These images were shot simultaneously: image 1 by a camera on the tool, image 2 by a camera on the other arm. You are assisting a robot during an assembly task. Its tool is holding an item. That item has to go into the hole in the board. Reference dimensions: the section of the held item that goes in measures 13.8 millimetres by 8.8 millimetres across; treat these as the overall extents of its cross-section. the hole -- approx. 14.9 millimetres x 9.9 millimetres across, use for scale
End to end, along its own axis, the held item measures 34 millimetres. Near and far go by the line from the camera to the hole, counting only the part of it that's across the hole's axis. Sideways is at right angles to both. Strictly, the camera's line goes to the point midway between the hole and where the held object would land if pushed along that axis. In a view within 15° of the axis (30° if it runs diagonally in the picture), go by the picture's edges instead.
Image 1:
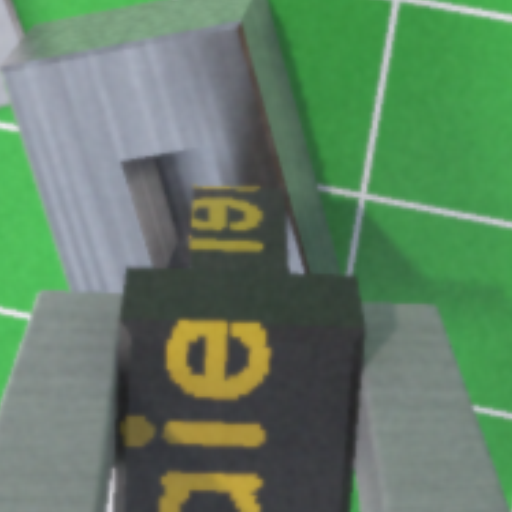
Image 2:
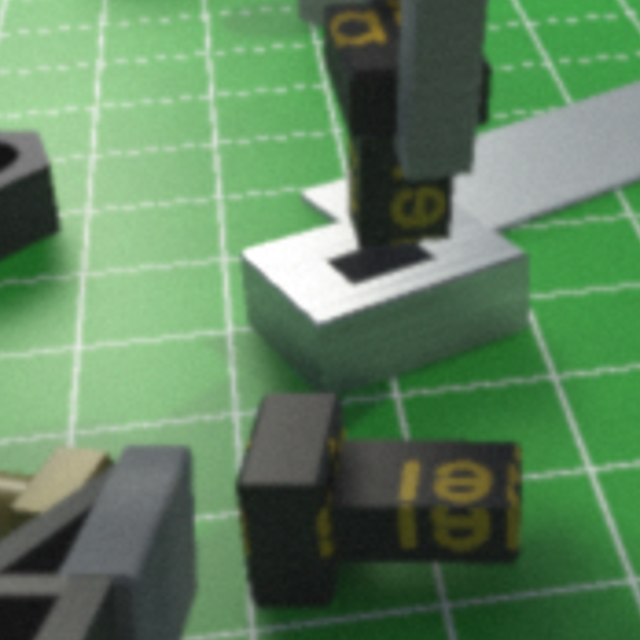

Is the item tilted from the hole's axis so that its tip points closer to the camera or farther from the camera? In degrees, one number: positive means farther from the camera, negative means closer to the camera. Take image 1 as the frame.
6

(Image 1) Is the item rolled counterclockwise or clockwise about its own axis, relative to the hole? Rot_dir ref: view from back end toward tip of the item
clockwise

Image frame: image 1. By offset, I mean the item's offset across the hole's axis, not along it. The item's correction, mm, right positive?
-6.1 mm

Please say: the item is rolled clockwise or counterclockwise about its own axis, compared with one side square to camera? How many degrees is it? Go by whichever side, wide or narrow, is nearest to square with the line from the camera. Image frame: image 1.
4° clockwise

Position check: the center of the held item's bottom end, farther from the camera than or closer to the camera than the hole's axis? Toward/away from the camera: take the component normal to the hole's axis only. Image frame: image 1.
closer

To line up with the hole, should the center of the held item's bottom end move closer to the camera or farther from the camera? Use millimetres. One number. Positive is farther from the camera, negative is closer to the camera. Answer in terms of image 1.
3.9

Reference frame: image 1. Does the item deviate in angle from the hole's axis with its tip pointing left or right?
left

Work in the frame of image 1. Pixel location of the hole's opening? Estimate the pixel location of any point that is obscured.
(183, 217)

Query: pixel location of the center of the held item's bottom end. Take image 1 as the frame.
(234, 248)

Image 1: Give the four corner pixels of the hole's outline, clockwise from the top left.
(120, 161), (209, 145), (246, 272), (158, 286)

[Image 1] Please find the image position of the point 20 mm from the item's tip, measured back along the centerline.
(235, 350)

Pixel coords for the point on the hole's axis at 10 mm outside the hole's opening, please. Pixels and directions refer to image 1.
(162, 263)

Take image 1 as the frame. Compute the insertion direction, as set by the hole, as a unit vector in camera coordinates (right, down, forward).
[0.15, -0.29, 0.94]

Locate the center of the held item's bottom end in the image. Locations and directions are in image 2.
(398, 229)

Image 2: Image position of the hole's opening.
(380, 259)

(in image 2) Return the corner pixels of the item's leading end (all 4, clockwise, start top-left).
(352, 218), (433, 210), (444, 239), (362, 248)

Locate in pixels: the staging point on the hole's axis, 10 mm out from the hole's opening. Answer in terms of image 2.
(376, 201)

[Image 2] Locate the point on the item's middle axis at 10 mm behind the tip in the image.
(400, 174)

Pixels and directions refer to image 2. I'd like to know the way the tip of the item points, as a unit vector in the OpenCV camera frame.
[-0.05, 0.78, 0.63]

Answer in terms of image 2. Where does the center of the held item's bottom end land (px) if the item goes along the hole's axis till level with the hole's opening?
(401, 278)

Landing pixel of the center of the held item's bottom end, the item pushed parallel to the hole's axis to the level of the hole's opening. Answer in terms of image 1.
(249, 209)
